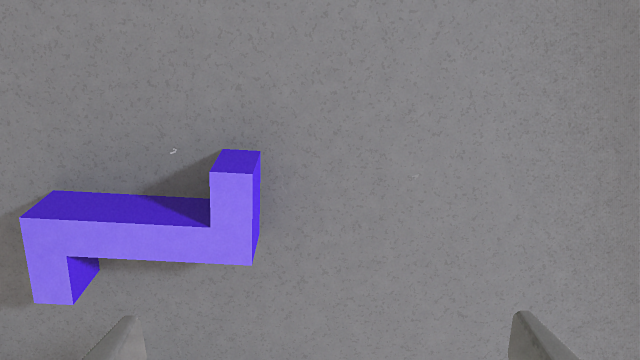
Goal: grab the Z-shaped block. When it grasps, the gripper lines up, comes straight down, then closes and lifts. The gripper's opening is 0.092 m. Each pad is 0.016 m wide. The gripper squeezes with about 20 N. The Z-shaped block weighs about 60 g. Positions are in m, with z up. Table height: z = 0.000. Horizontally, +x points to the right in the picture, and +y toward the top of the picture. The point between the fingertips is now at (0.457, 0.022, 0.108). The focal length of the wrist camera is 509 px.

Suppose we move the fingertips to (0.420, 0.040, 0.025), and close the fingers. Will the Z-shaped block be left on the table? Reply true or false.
false
